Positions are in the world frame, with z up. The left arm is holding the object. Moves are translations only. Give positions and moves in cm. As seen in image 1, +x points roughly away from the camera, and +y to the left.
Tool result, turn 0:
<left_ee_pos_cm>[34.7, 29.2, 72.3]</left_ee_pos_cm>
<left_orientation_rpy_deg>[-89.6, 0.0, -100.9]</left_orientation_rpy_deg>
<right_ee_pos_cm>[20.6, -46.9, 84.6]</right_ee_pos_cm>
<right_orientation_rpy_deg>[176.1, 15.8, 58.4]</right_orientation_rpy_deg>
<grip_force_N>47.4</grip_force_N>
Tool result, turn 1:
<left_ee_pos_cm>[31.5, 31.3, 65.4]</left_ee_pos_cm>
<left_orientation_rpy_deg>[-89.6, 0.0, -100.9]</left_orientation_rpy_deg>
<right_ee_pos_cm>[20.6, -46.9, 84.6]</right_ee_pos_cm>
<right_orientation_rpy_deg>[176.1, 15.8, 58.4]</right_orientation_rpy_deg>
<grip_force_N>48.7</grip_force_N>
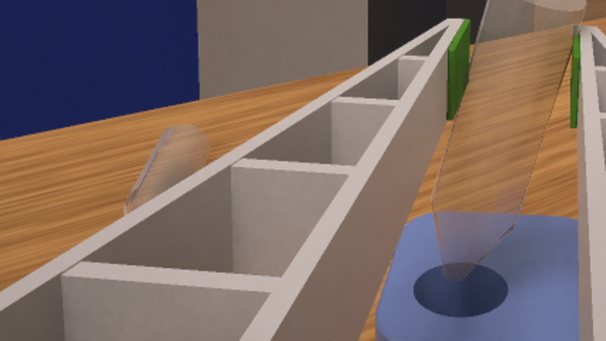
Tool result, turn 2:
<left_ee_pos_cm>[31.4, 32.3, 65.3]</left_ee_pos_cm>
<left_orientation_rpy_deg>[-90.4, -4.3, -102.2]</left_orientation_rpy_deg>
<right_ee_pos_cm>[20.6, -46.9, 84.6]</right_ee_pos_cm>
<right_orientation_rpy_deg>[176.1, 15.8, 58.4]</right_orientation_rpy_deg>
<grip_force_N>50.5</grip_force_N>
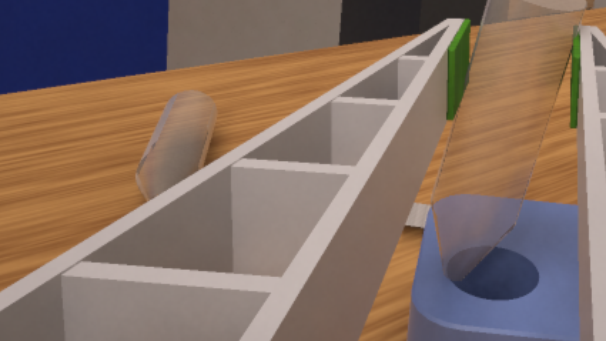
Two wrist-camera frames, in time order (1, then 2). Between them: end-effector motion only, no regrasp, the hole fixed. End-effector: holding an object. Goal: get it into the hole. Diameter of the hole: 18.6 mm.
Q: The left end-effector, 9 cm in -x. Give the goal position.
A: [22.4, 32.3, 65.3]
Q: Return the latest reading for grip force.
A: 50.5 N
